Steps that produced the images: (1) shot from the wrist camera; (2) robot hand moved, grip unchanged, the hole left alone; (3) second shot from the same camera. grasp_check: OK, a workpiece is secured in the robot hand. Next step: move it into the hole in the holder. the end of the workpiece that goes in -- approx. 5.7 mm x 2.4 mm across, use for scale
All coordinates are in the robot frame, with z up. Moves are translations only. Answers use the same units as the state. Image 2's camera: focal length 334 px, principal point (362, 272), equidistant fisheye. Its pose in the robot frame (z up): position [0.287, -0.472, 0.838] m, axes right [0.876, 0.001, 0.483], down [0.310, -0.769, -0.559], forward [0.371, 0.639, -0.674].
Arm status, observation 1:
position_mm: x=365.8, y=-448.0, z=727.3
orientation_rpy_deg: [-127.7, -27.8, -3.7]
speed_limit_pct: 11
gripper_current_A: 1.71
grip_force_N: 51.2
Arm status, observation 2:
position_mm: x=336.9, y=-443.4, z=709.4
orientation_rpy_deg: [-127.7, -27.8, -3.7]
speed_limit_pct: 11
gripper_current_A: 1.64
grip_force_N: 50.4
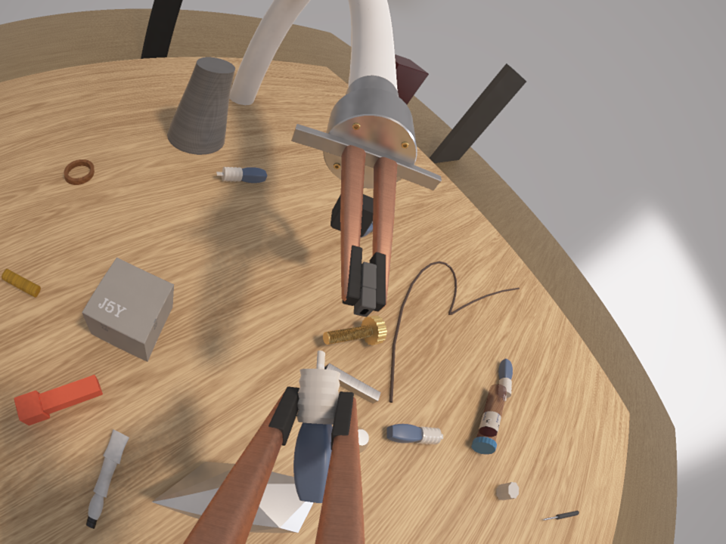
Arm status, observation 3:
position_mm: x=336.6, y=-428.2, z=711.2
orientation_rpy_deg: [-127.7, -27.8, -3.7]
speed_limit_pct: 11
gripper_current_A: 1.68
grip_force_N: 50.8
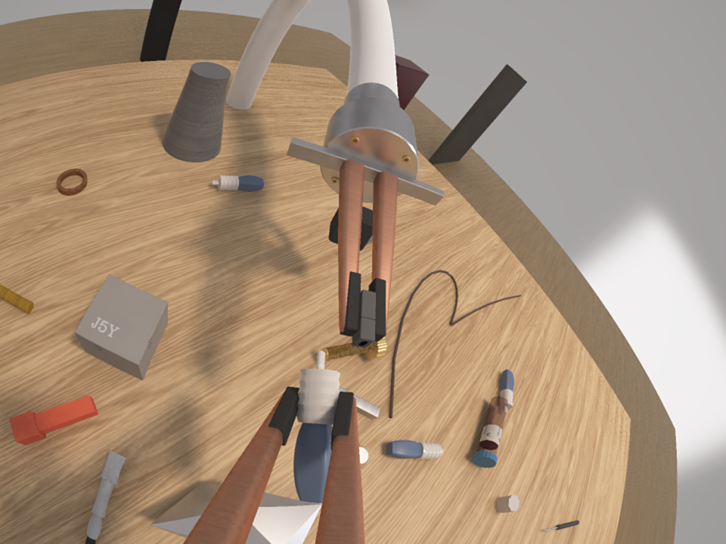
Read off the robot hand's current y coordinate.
-428.2

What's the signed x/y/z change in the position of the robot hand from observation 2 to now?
x=-0.3, y=15.2, z=1.8
